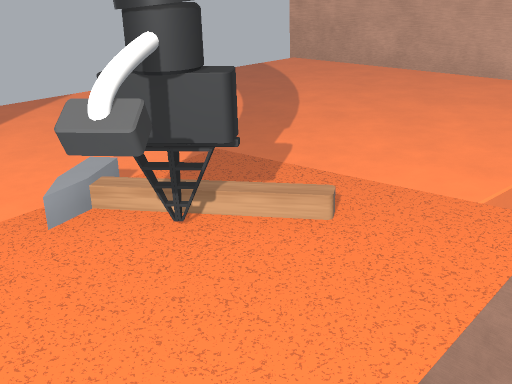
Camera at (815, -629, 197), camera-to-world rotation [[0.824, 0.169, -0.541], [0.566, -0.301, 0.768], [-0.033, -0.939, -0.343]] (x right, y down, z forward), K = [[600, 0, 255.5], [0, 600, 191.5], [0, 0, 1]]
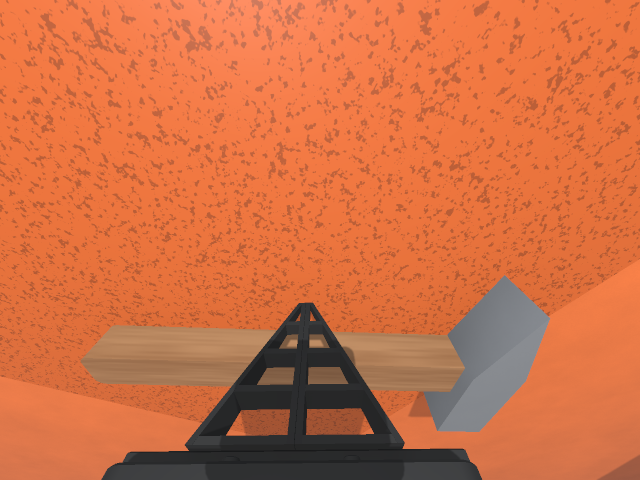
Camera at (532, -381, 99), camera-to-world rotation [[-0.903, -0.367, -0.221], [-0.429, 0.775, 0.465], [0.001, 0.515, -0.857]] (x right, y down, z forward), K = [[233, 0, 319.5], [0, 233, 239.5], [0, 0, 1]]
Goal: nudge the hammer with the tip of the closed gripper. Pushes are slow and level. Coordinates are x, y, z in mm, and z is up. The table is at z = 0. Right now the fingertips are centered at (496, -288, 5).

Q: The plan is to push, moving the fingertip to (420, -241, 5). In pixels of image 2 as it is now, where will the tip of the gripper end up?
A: (374, 378)

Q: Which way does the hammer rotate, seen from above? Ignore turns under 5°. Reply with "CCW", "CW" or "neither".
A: CCW

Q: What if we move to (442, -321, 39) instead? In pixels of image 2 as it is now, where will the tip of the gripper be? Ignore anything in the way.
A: (448, 354)

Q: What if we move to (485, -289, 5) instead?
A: (323, 309)

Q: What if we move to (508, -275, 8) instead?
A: (277, 318)
